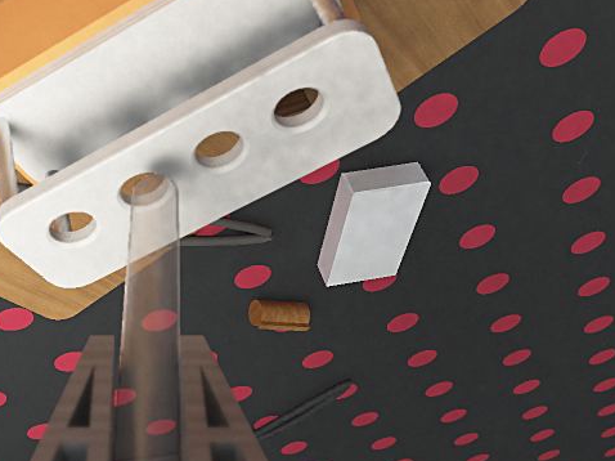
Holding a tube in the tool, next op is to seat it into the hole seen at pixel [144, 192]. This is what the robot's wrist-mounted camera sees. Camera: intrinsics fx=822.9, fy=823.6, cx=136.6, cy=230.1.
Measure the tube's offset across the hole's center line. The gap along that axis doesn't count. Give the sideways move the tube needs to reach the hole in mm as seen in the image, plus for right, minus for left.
-2 mm

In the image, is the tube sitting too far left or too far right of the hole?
Right

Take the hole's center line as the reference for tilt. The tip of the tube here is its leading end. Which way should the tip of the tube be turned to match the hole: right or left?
Left

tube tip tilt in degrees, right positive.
10

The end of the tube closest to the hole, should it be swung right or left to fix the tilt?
It should be swung left.

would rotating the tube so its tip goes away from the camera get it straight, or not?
no

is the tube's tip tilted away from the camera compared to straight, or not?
yes

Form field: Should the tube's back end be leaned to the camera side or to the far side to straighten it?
The back end should be leaned 15° to the far side.

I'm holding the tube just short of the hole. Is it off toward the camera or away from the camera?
It's off toward the camera.

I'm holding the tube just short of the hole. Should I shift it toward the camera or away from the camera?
I should shift it away from the camera.
